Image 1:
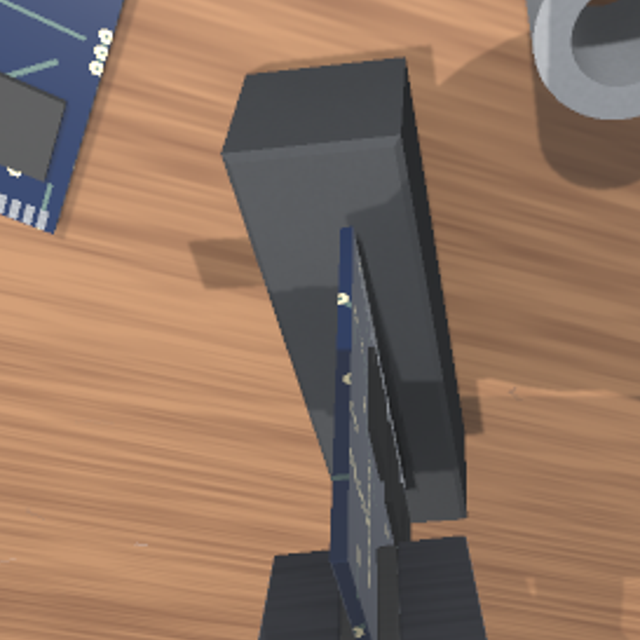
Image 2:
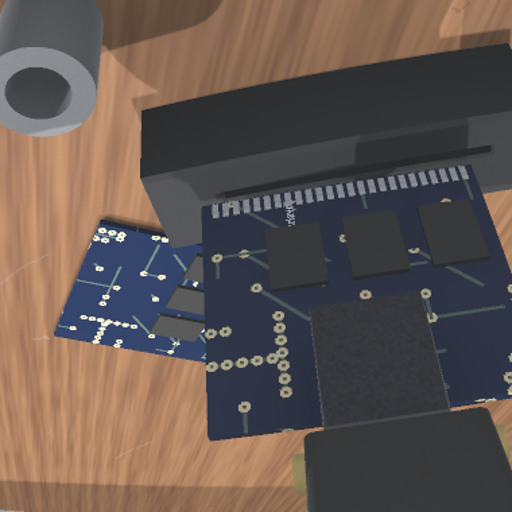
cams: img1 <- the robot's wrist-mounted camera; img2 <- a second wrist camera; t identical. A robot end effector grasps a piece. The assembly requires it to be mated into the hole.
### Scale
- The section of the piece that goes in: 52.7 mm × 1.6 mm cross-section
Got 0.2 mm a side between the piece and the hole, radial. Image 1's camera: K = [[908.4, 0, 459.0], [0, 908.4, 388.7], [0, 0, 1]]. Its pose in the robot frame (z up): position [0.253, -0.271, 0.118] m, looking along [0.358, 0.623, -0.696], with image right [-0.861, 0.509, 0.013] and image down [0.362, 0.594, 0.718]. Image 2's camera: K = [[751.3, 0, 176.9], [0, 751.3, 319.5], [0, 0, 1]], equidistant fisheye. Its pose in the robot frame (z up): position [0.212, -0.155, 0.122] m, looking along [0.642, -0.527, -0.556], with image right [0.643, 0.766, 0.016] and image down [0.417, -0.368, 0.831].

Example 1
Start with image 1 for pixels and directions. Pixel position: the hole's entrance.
(385, 385)
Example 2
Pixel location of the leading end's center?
(377, 374)
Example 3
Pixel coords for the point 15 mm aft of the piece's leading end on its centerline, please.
(378, 451)
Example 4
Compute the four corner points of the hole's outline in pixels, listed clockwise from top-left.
(344, 247), (359, 245), (416, 490), (404, 491)
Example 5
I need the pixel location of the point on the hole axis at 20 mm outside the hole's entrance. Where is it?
(378, 489)
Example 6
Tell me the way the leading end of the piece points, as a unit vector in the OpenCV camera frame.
[-0.07, -0.71, 0.70]
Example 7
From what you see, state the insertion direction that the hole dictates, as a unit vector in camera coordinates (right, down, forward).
[-0.01, -0.72, 0.70]
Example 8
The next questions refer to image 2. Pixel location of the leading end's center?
(337, 186)
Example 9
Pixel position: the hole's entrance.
(359, 172)
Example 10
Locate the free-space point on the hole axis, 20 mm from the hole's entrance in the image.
(378, 253)
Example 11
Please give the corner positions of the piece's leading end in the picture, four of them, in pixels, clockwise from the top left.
(204, 205), (467, 164), (467, 170), (206, 210)
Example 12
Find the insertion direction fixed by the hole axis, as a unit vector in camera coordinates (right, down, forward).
[-0.02, -0.83, 0.56]
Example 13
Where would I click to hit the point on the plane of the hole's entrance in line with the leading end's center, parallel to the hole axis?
(335, 177)
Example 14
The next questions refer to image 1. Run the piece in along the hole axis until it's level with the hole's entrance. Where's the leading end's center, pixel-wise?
(378, 362)
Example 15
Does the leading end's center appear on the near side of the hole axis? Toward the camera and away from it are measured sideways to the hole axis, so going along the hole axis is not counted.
yes
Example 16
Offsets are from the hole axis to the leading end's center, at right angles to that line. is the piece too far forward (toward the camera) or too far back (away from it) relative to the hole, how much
too far forward, 4.6 mm
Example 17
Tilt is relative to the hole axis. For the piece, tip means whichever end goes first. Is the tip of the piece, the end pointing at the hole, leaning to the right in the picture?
No
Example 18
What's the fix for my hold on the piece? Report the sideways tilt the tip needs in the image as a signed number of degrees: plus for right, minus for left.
3°
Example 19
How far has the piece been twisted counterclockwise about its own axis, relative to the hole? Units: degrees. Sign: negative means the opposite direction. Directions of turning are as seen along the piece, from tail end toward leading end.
-2
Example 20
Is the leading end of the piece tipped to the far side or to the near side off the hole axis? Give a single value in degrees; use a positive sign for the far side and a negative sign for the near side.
1
